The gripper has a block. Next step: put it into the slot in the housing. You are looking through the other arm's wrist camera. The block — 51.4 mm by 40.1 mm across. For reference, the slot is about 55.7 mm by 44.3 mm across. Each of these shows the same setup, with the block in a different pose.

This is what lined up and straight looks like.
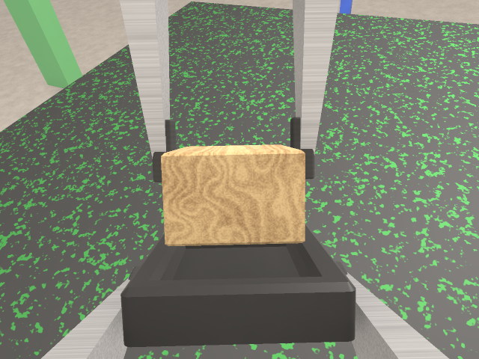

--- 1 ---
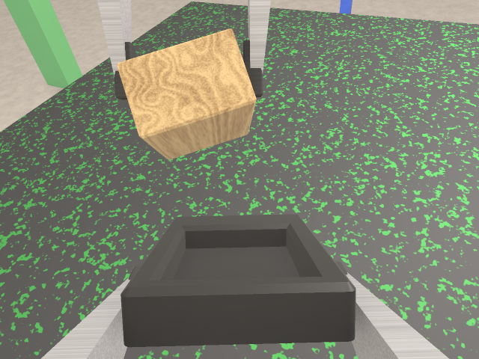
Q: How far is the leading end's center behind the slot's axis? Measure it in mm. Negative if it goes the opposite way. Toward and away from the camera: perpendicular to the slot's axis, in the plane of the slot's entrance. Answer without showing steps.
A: 18.9
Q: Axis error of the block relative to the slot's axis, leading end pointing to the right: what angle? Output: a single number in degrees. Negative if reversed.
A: 16.6
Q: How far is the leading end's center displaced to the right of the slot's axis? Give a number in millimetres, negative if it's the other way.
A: -10.6
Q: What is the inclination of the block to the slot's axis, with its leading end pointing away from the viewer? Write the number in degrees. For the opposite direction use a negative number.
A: -12.8
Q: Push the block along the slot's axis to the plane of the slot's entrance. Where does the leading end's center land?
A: (207, 232)
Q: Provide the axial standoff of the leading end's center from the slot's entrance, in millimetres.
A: 39.2 mm

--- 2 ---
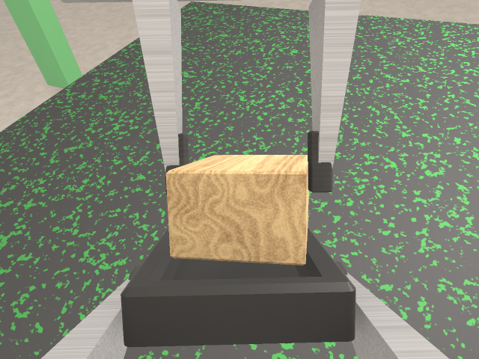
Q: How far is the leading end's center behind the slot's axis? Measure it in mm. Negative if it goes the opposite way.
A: -0.1
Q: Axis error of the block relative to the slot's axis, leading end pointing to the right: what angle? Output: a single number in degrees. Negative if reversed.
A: 0.1
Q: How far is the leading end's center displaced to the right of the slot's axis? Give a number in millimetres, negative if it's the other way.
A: 5.4
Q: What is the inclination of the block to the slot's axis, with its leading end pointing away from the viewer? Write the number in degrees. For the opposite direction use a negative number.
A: 1.4
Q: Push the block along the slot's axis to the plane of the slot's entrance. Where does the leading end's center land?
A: (250, 245)
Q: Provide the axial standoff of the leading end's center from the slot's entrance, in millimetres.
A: 3.5 mm

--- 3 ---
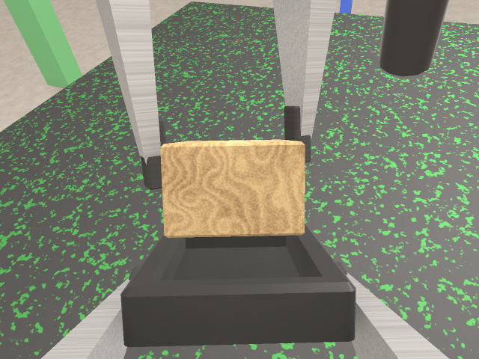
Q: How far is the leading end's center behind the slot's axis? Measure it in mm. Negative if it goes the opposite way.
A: 0.0
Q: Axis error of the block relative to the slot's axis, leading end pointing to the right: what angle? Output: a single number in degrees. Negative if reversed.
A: -0.2
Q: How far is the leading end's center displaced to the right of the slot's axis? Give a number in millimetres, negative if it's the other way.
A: -0.1
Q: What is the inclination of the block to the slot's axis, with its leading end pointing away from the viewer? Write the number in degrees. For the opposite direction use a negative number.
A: -0.4
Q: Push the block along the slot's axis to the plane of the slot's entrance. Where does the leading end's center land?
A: (235, 245)
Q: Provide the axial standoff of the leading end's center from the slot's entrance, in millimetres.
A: 10.5 mm
